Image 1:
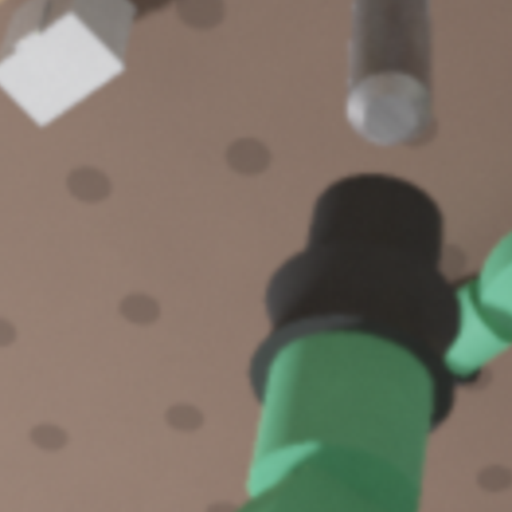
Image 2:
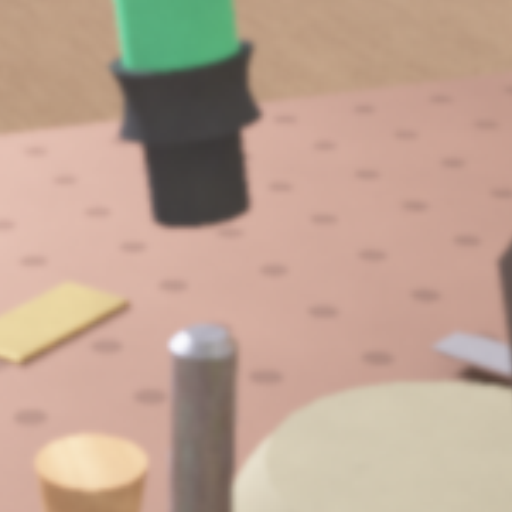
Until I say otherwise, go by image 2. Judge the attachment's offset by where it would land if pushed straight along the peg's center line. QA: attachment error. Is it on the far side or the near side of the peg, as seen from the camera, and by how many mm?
Far side, 1.0 mm
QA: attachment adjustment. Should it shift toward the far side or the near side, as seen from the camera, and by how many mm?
Near side, 1.0 mm
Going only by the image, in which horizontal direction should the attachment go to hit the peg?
Rightward
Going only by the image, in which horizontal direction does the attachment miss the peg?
Leftward
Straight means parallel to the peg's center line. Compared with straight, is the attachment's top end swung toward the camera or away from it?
The top end is swung away from the camera.
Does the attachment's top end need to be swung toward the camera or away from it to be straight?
The top end needs to be swung toward the camera.
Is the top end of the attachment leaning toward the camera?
No
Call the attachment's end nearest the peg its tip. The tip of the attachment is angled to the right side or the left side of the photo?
It is angled to the right side.
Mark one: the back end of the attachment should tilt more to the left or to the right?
right
